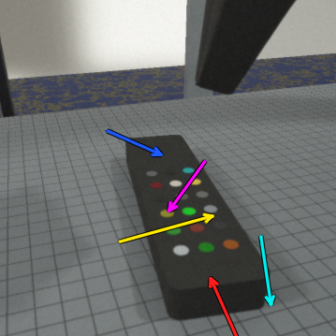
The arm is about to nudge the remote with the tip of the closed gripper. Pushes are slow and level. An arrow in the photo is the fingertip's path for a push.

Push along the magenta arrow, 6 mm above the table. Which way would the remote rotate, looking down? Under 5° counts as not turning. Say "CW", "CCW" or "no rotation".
CCW
